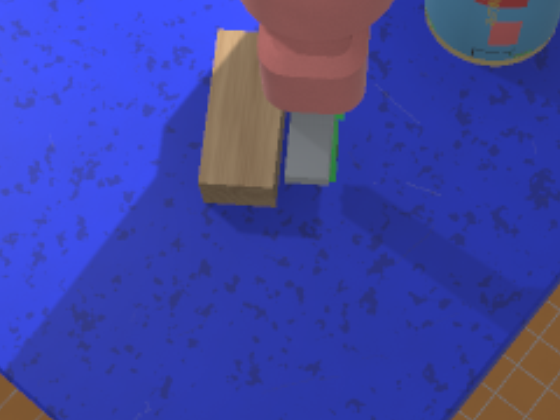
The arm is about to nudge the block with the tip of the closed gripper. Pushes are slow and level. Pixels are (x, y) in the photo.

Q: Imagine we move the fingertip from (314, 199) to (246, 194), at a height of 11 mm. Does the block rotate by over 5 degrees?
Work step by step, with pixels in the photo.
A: In the photo, it goes mostly left.
The center of mass is at (246, 117).
The push's line passes below the center of mass.
Pushing left, below the center of mass, turns it clockwise.
Answer: Yes
